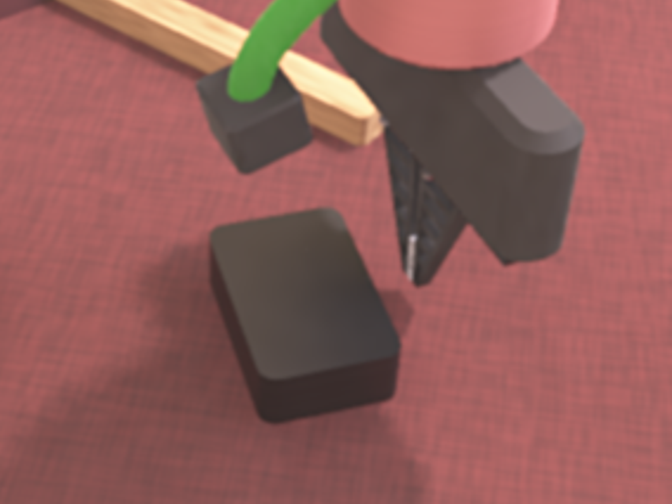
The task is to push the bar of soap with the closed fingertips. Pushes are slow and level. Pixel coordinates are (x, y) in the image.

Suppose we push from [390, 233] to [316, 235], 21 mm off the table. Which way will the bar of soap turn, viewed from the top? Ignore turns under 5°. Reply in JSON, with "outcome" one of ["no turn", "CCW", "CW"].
{"outcome": "CCW"}
